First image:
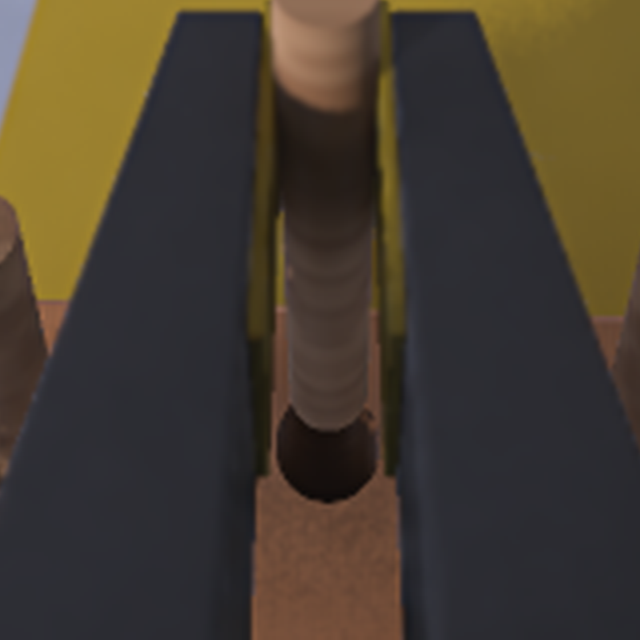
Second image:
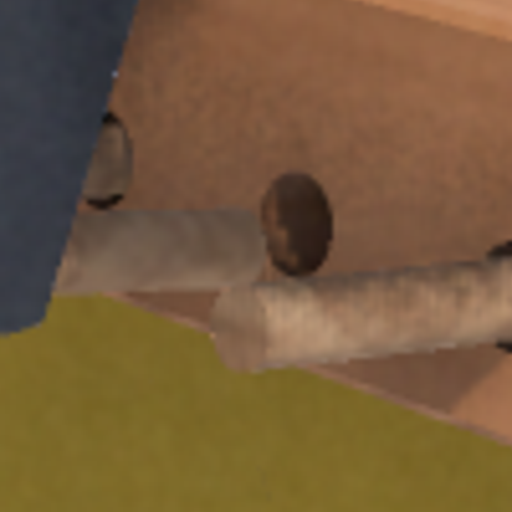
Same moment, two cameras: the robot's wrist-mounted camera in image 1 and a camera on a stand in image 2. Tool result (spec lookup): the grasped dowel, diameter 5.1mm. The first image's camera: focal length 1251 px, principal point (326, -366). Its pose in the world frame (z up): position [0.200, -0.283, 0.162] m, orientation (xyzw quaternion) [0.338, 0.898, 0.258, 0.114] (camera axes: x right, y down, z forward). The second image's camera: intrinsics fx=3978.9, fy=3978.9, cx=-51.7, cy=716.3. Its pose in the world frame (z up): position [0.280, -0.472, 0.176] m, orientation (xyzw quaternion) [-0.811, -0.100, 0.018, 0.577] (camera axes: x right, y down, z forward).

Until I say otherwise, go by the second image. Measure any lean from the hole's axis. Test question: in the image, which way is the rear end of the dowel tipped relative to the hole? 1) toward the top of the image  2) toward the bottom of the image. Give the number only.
1

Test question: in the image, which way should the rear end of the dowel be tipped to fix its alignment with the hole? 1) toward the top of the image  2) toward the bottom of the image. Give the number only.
2

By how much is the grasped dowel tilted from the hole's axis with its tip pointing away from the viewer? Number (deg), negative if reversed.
1
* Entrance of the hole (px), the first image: (327, 443)
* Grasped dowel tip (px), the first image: (328, 387)
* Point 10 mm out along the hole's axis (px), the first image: (328, 363)
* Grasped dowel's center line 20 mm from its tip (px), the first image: (327, 218)
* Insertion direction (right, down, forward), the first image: [0.00, 0.84, 0.54]
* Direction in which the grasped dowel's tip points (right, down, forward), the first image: [0.00, 0.81, 0.58]
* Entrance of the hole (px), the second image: (296, 224)
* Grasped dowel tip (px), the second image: (239, 247)
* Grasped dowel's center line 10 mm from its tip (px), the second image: (122, 251)
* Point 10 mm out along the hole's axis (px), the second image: (180, 235)
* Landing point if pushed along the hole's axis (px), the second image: (293, 242)
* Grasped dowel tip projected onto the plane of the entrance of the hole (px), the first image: (328, 424)

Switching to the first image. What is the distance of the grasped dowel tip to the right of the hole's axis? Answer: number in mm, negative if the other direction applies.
0.0
